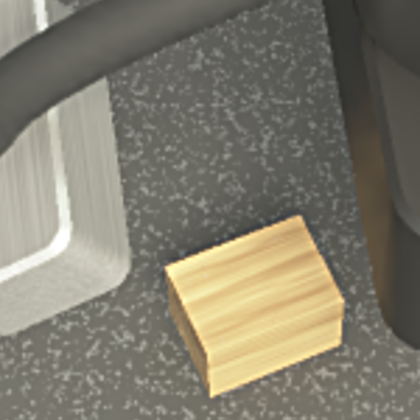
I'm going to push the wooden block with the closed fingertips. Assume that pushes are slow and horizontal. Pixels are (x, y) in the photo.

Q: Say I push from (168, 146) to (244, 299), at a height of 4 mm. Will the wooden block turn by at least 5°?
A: No.
